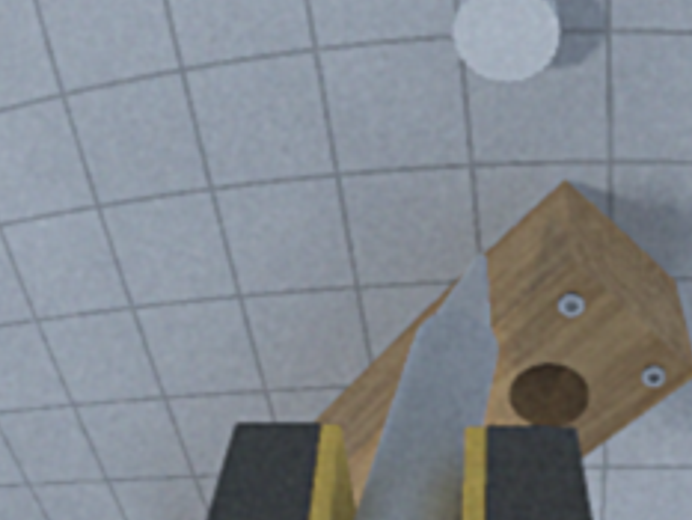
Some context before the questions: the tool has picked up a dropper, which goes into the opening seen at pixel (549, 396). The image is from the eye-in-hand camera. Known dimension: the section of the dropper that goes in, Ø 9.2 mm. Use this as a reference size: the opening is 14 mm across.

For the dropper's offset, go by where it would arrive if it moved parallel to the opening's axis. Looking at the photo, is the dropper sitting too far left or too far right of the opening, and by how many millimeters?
Too far left, 11.8 mm
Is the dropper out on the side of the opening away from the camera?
No
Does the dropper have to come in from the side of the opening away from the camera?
No
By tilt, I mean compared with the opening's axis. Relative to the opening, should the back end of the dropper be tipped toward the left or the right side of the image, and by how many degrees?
Toward the right side, 5 degrees
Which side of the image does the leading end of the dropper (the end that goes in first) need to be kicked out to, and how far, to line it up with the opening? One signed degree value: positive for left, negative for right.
5°
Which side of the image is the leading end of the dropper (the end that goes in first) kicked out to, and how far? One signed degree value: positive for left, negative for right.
-5°
